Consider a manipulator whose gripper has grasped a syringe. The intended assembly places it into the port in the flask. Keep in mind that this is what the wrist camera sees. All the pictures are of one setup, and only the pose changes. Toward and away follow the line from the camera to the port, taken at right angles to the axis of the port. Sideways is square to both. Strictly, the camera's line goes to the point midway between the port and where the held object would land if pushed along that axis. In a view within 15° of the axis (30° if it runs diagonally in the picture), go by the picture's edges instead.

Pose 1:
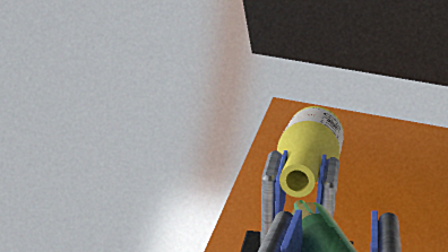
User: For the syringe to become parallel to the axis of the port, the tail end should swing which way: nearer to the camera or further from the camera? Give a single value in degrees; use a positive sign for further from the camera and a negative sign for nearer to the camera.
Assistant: +12
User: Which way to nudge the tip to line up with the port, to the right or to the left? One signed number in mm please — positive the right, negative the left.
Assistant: -4.2
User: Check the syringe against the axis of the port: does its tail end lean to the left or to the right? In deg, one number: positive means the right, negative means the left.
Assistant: +13
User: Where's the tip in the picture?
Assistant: (299, 205)

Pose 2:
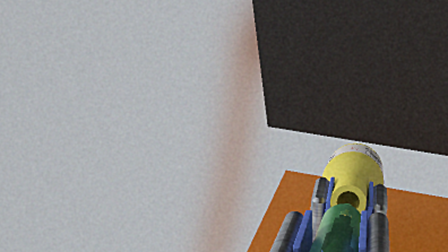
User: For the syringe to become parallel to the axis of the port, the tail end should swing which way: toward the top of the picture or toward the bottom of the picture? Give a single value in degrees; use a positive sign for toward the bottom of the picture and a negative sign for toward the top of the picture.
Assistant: 0
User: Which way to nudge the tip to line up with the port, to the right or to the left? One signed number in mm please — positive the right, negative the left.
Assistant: +0.2
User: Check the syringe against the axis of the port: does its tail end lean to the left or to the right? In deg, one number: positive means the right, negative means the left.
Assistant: 0
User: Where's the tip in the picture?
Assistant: (346, 209)

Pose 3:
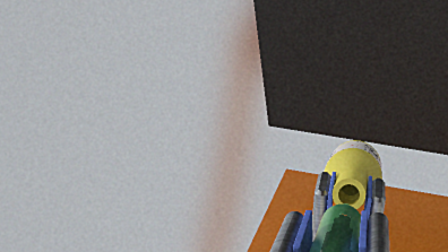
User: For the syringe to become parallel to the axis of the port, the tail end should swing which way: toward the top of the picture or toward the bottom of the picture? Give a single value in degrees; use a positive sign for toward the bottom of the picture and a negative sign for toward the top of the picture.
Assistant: 0
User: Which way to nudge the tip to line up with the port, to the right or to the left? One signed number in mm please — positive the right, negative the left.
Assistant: 0.0
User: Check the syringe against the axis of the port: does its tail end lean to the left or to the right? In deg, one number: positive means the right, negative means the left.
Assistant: 0
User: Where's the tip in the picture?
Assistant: (345, 209)

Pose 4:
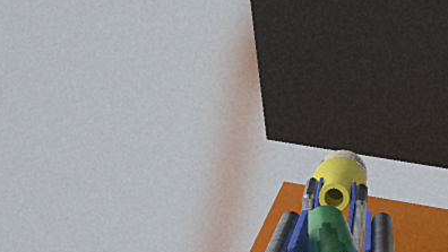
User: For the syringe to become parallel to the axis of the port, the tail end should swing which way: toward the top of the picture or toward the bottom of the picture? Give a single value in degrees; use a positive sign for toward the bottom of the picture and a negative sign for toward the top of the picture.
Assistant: 0
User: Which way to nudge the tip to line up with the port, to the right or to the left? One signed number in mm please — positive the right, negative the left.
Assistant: +0.4
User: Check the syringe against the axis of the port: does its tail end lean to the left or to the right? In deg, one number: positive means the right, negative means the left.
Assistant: +8
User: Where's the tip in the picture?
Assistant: (322, 211)

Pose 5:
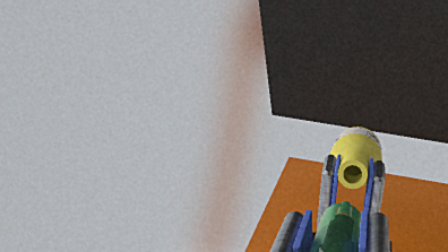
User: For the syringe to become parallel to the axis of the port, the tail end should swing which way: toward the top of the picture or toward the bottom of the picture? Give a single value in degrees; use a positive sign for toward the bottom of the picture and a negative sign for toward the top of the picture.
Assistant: 0
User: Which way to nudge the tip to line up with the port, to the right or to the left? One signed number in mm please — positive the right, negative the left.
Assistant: +0.2
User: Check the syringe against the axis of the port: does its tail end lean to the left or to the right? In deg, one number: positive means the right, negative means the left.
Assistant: 0
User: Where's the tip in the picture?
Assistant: (345, 206)

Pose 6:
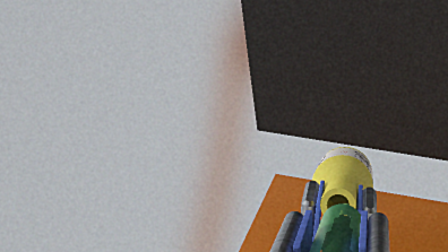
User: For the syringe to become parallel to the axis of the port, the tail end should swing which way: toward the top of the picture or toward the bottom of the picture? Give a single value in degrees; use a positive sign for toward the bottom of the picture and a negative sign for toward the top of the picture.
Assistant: 0
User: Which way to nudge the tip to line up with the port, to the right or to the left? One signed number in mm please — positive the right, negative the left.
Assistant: -3.5
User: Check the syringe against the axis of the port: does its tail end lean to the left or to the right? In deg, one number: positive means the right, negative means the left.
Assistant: -1
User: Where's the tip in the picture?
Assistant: (345, 209)

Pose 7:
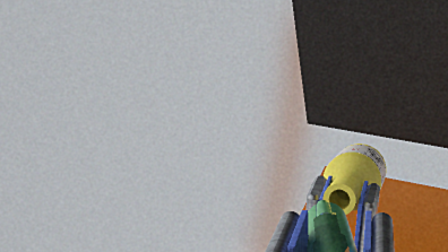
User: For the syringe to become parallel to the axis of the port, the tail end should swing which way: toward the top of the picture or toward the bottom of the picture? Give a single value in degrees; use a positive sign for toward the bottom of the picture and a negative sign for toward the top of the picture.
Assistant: -1
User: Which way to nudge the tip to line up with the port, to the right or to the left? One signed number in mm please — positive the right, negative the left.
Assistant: +2.0
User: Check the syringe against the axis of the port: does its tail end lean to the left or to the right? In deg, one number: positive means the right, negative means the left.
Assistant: +14
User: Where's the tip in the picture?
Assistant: (322, 205)

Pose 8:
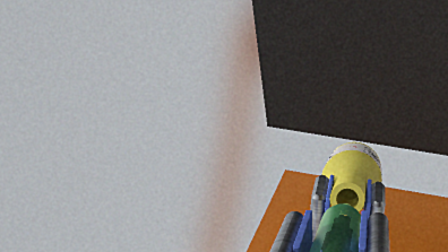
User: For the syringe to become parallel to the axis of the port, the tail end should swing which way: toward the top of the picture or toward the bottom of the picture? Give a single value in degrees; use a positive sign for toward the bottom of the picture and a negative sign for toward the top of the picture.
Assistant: 0
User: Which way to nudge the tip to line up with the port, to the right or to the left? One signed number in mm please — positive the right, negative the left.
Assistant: -0.2
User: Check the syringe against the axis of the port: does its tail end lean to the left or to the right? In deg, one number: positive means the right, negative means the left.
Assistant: 0
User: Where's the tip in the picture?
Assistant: (345, 209)
